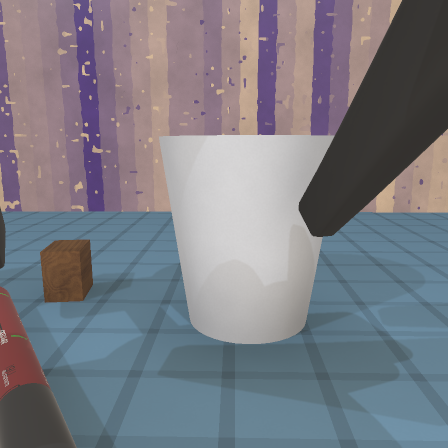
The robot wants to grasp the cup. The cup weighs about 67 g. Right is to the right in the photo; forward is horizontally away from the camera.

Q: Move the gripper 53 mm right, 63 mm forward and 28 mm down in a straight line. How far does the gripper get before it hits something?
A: About 78 mm
